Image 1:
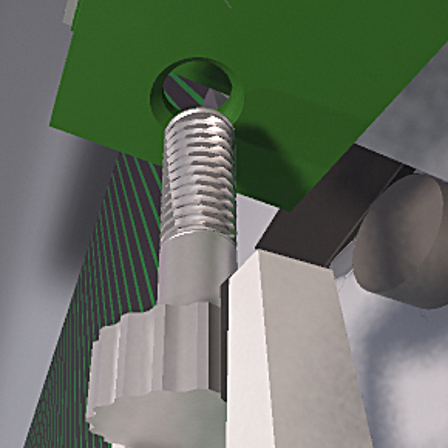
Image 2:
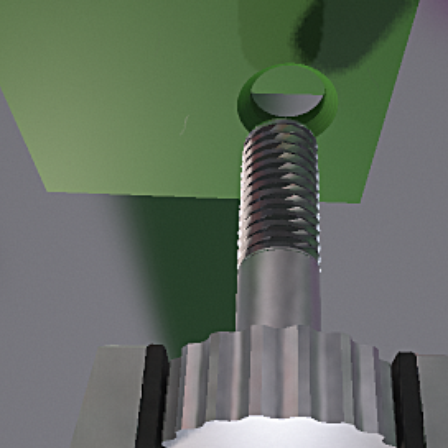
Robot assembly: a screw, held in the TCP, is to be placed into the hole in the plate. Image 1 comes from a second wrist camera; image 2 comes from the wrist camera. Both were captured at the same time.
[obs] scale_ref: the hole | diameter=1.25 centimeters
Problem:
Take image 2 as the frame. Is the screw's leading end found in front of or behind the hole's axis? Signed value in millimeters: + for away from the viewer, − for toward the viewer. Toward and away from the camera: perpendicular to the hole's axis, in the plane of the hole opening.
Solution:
-0.6
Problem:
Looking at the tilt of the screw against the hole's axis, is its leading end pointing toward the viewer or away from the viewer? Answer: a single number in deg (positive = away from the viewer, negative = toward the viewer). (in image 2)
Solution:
3
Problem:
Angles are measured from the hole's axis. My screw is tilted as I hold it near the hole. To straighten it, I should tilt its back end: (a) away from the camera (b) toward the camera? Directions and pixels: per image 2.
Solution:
a
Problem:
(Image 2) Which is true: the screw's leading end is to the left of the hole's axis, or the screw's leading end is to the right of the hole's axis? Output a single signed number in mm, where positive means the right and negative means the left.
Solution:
-0.9
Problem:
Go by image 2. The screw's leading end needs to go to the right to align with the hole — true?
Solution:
yes
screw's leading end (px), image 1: (199, 134)
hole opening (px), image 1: (196, 101)
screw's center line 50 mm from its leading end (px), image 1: (196, 417)
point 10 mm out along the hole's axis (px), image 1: (193, 142)
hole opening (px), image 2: (287, 107)
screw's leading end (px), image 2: (279, 146)
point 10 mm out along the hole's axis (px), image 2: (285, 155)
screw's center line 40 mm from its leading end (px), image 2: (277, 373)
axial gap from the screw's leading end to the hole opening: 8.9 mm
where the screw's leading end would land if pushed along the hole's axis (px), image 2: (281, 104)
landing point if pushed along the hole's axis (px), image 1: (201, 98)
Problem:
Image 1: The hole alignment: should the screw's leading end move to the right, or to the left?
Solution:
left
